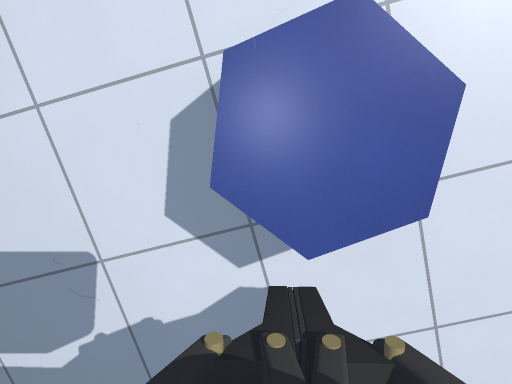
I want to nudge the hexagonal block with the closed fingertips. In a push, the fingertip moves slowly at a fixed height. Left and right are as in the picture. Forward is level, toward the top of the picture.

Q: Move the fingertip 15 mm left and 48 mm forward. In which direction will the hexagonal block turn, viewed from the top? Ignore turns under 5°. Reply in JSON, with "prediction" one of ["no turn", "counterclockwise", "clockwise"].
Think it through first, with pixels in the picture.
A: The push goes from [291, 307] to [246, 168].
In the picture, it goes mostly up.
The center of mass is at [321, 134].
The push's line passes left of the center of mass.
Pushing up, left of the center of mass, turns it clockwise.
Answer: {"prediction": "clockwise"}
